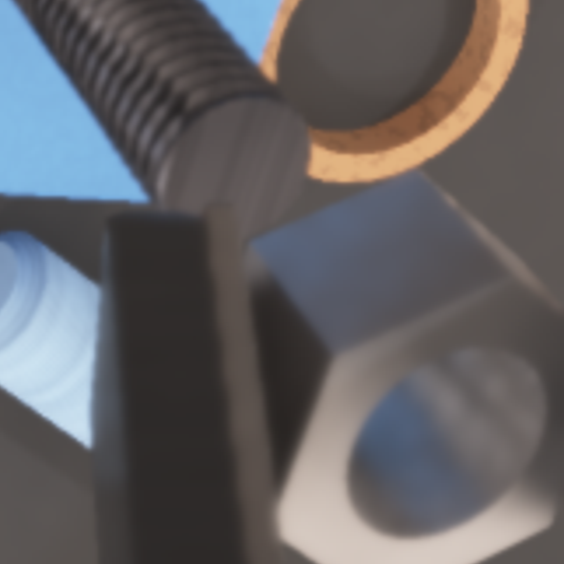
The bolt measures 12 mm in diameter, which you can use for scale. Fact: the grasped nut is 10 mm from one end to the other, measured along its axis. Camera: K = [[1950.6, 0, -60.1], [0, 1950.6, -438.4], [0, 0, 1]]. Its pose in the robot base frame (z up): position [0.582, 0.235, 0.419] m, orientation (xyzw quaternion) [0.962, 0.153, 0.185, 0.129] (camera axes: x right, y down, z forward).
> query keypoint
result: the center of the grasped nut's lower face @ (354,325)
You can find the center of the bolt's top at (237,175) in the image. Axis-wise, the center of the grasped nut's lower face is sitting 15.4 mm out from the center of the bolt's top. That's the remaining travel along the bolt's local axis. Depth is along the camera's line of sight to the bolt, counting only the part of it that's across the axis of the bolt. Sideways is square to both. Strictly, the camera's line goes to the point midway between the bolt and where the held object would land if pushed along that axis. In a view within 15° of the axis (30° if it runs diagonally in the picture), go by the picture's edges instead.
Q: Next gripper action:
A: It's lined up and straight, so guide it straight on.
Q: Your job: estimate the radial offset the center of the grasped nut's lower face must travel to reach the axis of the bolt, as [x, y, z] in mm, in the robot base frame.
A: [0.0, 0.0, 0.0]
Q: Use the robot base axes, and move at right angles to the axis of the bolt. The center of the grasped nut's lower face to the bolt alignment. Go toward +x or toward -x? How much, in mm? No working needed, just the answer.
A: 0.0 mm
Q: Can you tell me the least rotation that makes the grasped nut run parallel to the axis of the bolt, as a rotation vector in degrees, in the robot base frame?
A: [0, 0, 0]
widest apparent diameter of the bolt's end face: 171 px
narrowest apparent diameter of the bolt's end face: 128 px
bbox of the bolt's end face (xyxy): [160, 100, 313, 247]
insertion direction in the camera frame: [-0.32, -0.30, 0.90]
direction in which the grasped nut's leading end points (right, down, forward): [-0.32, -0.30, 0.90]
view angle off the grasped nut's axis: 49.3°
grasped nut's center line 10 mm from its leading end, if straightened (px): (445,442)
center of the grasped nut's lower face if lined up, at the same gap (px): (354,325)
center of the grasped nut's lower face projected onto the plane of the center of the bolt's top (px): (238,174)
